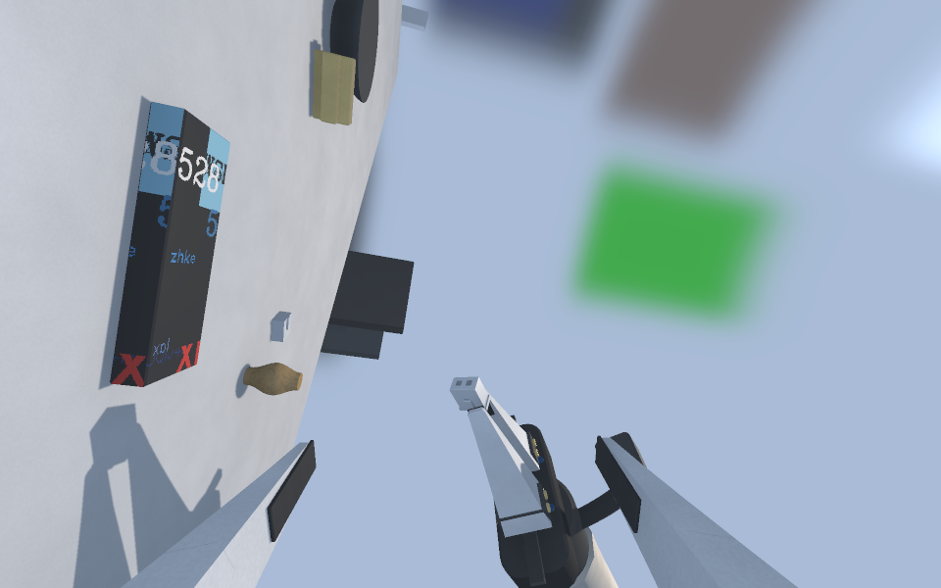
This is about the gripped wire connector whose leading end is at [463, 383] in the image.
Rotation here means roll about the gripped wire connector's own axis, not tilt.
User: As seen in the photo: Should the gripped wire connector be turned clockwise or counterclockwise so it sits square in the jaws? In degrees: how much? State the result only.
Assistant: counterclockwise, 18.1°

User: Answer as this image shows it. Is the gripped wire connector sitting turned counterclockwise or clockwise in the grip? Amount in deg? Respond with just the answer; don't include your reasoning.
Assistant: clockwise, 18.1°

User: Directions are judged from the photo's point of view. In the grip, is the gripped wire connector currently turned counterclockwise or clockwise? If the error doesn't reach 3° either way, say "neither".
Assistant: clockwise

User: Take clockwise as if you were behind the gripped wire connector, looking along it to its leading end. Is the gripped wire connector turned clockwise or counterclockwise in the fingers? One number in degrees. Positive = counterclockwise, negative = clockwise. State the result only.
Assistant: 18.1
